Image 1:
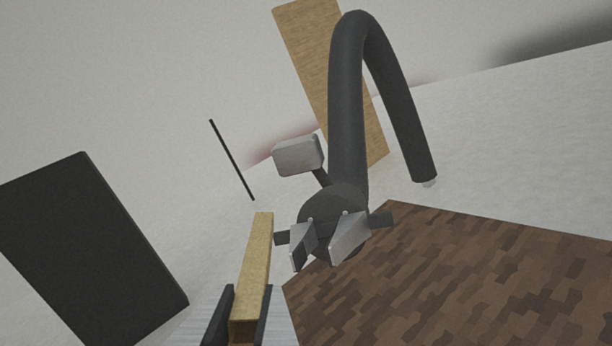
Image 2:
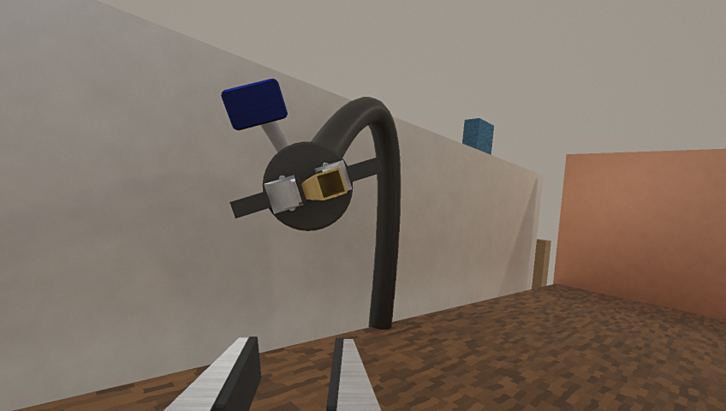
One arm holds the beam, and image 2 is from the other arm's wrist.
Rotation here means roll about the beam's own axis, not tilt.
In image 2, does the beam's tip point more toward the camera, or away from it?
Toward
